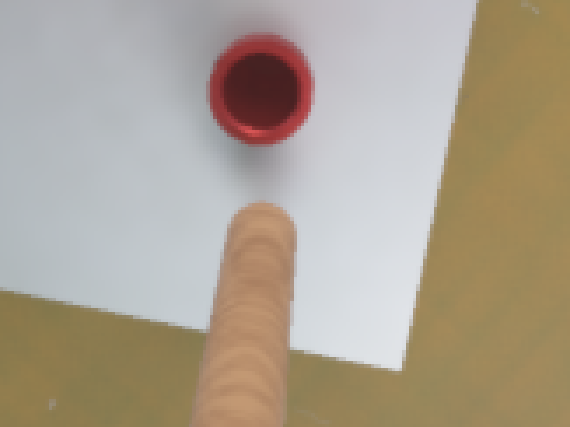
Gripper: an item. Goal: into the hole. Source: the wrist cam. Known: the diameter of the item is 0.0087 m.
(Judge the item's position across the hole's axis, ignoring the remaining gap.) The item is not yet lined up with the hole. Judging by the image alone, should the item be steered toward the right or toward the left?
Toward the left
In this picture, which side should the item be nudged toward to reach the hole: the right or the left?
It should be nudged toward the left.
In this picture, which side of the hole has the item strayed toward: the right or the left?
It has strayed toward the right.
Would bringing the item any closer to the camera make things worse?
No
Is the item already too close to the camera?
No
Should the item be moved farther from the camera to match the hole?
No
